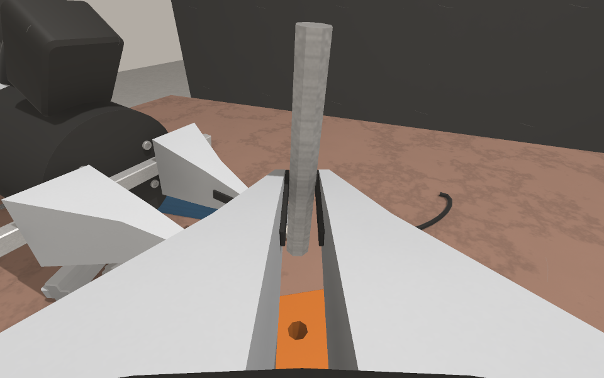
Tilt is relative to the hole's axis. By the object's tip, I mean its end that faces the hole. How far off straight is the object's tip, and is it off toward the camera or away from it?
5°, away from the camera
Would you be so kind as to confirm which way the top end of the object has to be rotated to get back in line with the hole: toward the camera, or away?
Away
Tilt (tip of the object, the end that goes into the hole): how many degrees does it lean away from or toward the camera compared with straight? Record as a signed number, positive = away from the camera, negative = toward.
5°
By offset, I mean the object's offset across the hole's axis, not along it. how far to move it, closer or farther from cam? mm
farther, 2.1 mm
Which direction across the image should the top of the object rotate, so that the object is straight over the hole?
Left
